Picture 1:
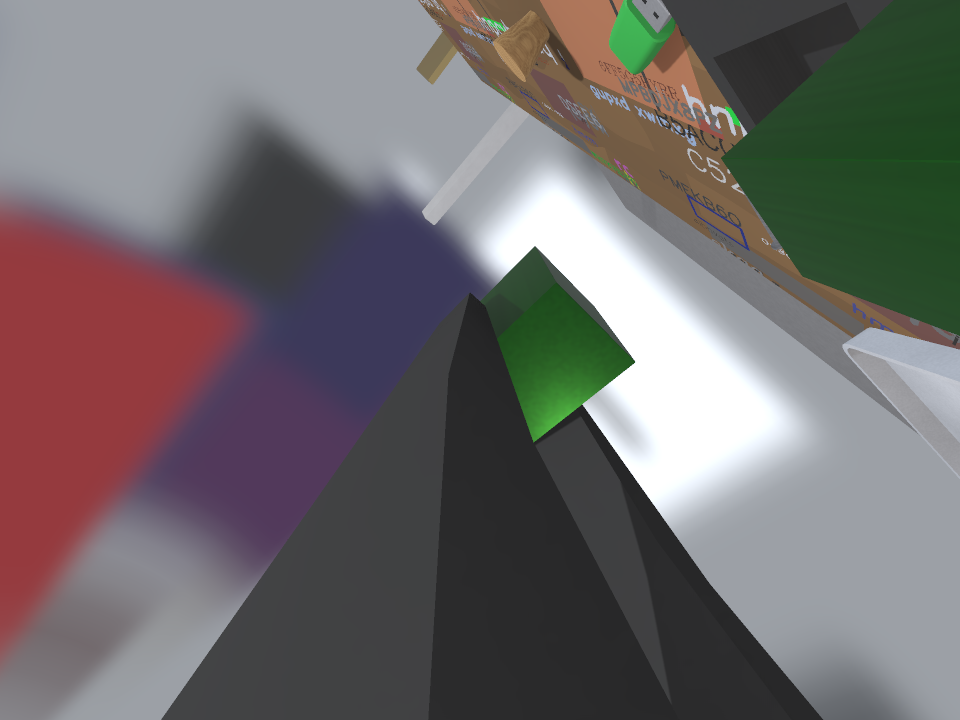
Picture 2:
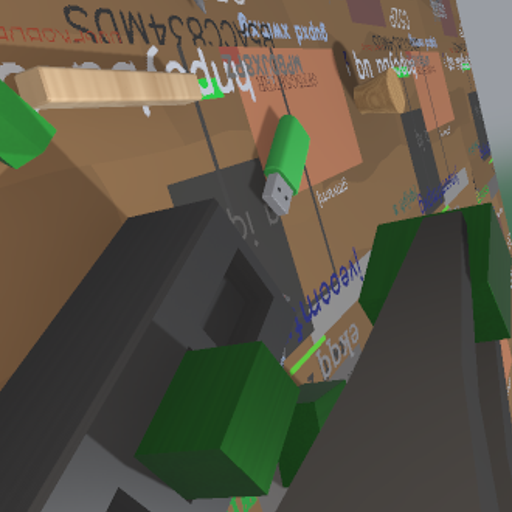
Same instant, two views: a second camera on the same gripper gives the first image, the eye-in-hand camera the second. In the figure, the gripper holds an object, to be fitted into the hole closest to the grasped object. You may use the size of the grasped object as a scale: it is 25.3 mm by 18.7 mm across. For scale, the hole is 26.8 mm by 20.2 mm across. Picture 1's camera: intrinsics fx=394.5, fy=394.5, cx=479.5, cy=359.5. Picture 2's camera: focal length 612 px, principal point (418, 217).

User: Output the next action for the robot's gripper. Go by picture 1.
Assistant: It's lined up and straight, so slide it straight in.
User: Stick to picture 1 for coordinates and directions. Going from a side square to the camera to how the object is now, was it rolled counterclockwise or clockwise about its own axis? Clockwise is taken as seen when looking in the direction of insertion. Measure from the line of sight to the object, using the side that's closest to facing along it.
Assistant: Clockwise
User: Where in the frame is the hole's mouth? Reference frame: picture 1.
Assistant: (799, 97)
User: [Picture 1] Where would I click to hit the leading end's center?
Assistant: (579, 297)
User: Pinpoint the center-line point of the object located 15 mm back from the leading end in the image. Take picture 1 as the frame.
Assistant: (518, 351)
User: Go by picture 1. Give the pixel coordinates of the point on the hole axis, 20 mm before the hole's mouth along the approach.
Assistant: (680, 205)
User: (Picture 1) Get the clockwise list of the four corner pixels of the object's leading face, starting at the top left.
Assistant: (534, 245), (594, 306), (635, 362), (556, 282)
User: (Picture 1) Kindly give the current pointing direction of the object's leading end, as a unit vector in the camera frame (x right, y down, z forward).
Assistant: [0.69, -0.64, -0.34]
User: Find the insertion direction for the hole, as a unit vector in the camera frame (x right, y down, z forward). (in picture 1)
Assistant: [0.69, -0.64, -0.34]
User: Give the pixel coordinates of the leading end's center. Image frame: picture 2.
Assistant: (383, 287)
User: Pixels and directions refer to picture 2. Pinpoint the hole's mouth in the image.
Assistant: (240, 309)
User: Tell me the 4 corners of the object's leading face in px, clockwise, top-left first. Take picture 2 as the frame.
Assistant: (377, 224), (404, 276), (389, 353), (357, 301)
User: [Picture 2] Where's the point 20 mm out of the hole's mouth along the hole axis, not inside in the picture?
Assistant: (307, 299)
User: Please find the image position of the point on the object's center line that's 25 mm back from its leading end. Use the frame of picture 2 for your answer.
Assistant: (483, 271)
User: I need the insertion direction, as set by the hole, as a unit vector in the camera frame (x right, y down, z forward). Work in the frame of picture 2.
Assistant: [-0.93, 0.18, 0.31]
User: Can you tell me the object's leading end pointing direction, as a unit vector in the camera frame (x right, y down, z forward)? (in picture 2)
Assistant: [-0.93, 0.19, 0.31]
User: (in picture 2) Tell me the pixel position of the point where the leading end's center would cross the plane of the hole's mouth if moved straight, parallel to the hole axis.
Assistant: (240, 310)
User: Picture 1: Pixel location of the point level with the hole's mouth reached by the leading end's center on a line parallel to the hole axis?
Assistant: (800, 97)
